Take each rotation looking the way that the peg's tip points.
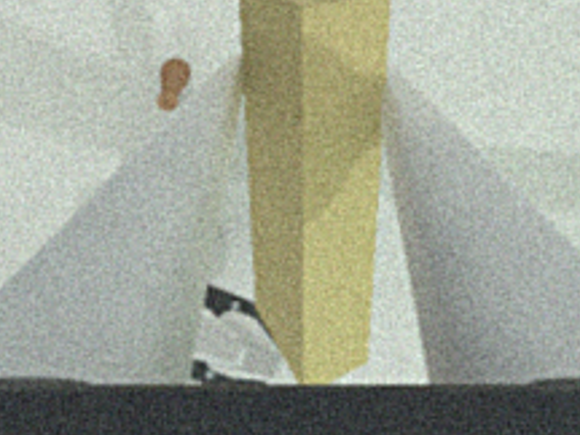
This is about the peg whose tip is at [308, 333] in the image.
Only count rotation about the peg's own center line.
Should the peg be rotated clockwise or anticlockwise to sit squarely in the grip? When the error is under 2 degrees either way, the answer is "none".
clockwise

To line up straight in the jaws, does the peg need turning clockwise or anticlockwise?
clockwise
